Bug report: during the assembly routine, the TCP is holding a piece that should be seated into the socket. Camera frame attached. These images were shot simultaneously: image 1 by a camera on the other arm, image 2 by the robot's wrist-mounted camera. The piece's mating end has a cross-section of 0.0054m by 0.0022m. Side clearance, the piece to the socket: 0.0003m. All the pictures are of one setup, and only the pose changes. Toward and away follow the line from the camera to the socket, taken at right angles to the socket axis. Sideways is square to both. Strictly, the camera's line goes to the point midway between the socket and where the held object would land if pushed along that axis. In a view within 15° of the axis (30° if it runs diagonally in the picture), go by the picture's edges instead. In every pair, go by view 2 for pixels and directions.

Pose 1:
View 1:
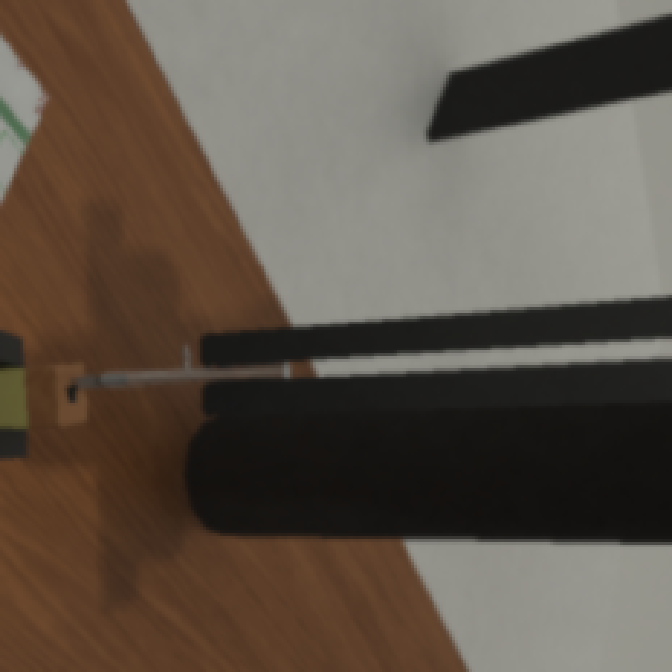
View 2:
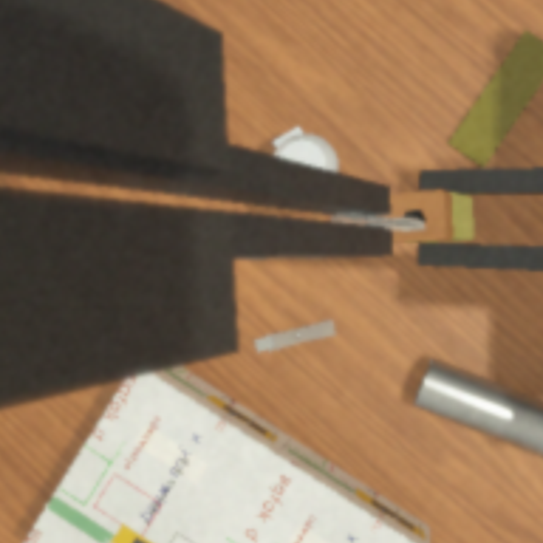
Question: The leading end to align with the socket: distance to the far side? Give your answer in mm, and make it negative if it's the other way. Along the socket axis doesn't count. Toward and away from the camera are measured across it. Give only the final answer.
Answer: 1.4

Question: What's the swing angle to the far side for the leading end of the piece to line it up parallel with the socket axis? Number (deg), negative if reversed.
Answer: 0.8
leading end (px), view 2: [415, 225]
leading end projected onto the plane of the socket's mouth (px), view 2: [418, 225]

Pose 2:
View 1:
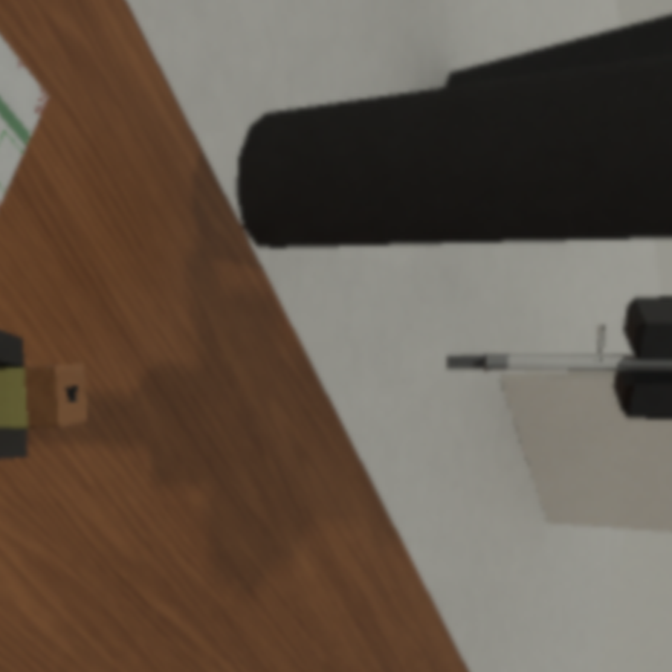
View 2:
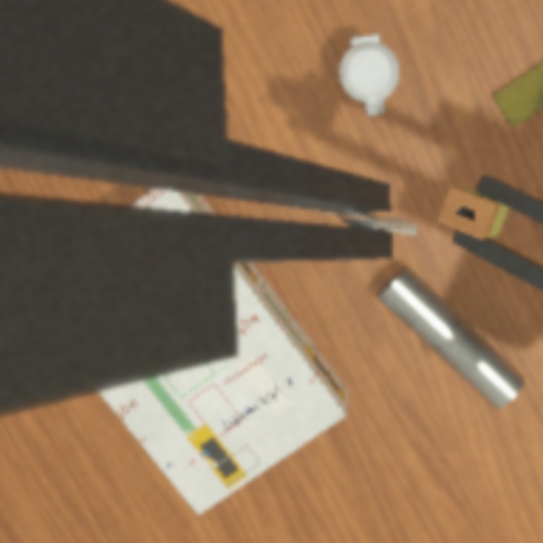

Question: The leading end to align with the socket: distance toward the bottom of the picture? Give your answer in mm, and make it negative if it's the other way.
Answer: -2.0

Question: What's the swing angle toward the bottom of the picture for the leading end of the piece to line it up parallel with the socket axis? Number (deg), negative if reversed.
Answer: -3.5
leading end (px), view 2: [407, 226]
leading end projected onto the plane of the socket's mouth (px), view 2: [466, 219]

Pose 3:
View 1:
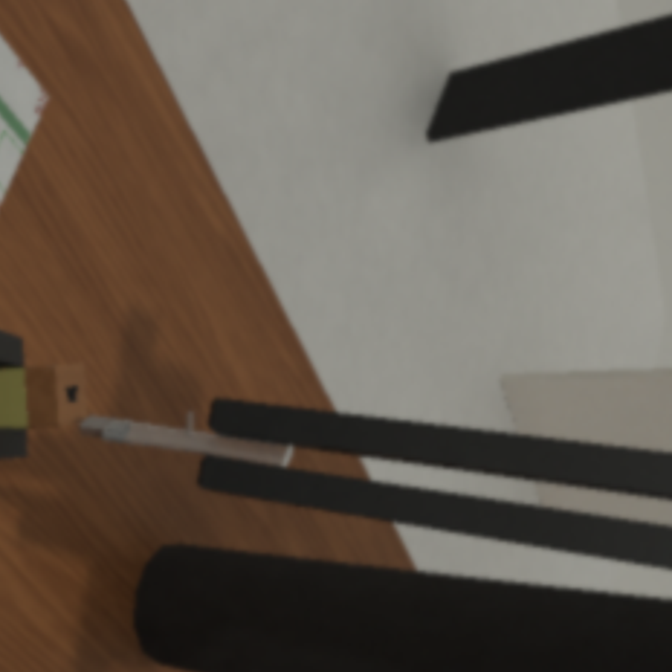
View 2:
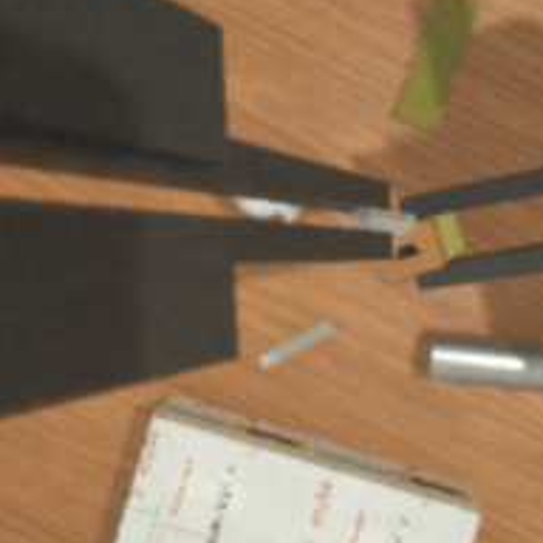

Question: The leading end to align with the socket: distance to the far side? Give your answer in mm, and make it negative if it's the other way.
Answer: 4.2

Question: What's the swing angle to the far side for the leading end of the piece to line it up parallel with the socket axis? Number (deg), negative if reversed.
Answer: -4.8
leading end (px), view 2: [407, 226]
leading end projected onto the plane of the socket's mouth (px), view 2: [410, 224]
